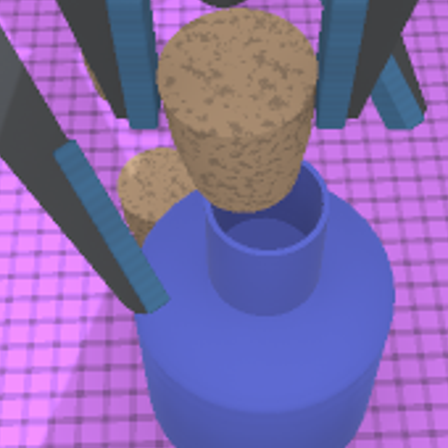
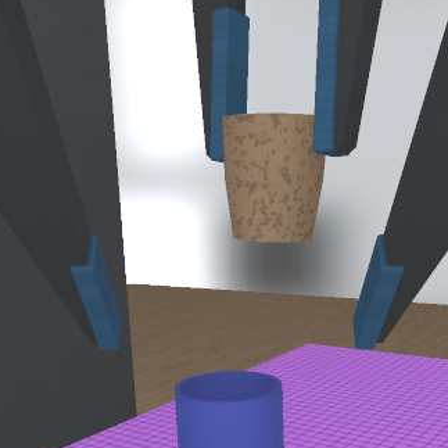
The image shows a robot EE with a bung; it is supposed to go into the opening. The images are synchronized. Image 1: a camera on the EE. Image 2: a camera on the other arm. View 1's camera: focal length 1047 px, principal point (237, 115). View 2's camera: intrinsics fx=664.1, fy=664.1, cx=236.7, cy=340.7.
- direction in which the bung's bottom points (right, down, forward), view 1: [0.05, 0.56, 0.82]
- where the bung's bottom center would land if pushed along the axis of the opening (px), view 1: (243, 257)
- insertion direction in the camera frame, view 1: [0.00, 0.58, 0.81]
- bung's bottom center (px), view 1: (244, 165)
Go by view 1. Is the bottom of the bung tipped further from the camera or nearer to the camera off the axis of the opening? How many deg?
further, 1 degree
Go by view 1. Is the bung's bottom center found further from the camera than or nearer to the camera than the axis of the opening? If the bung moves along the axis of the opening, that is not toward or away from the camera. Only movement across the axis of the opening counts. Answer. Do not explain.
nearer
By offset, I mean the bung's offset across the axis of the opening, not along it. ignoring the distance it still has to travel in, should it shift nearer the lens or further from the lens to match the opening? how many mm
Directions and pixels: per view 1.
further from the lens, 16.0 mm
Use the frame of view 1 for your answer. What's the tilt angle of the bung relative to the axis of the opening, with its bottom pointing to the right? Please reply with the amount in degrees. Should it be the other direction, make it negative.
3
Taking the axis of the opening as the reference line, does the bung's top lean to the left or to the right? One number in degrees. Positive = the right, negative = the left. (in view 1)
-3
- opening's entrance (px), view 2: (228, 385)
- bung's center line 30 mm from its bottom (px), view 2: (275, 128)
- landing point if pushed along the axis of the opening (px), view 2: (276, 374)
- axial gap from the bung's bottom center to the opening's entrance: 40.4 mm
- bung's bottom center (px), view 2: (272, 238)
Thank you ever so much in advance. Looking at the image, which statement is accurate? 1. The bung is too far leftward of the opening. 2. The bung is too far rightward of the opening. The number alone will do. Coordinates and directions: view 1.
1
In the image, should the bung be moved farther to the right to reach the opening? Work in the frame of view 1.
Yes
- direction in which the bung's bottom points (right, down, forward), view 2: [-0.01, 0.97, 0.24]
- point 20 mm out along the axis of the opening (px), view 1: (269, 155)
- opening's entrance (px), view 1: (267, 200)
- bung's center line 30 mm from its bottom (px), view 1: (237, 78)
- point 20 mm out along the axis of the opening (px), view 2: (225, 316)
